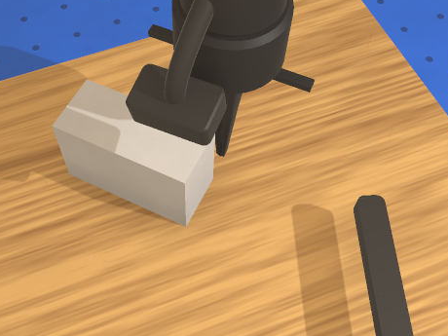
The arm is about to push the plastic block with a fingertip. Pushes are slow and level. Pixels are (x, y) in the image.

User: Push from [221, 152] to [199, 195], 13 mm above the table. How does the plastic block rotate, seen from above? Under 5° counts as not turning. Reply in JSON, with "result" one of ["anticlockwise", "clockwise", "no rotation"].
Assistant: {"result": "clockwise"}
